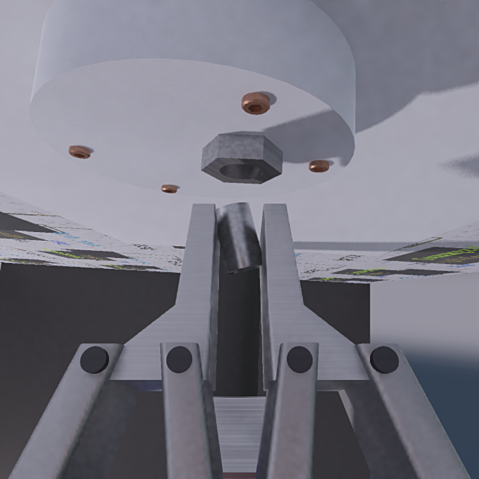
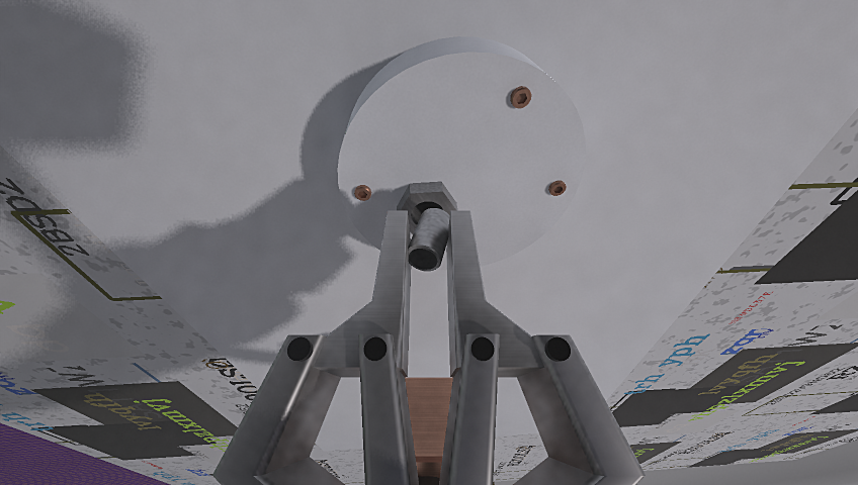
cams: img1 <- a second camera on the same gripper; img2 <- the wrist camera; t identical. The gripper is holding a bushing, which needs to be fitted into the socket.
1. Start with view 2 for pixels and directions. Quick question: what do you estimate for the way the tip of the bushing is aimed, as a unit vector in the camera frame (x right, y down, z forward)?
[0.23, -0.67, 0.71]

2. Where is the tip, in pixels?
(436, 221)

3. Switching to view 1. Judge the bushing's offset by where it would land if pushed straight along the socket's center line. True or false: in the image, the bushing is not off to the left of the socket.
False

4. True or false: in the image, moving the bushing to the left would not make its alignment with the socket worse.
False

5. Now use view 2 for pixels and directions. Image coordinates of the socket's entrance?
(427, 215)

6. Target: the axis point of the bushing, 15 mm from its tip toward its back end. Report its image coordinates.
(424, 255)

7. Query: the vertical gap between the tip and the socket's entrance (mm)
8.5 mm

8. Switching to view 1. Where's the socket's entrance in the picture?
(241, 172)

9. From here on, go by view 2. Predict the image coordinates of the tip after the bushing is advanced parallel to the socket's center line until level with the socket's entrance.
(434, 204)

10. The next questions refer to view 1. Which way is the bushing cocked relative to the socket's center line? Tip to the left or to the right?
Left

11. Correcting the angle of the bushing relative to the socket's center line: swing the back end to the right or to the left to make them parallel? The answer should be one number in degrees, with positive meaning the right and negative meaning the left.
-17

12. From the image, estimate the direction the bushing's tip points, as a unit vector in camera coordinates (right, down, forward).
[-0.23, -0.96, 0.16]

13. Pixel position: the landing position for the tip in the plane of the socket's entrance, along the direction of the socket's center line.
(232, 177)

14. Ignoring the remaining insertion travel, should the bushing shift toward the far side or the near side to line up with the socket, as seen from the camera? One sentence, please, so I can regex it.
It should shift toward the near side.

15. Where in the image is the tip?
(230, 208)

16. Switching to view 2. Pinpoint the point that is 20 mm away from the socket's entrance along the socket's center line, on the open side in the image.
(431, 258)

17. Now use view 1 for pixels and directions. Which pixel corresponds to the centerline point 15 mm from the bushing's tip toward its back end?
(244, 264)

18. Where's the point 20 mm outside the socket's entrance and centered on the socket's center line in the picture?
(236, 250)

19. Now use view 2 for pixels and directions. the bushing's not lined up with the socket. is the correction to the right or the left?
to the left

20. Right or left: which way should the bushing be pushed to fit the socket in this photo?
It should be pushed to the left.
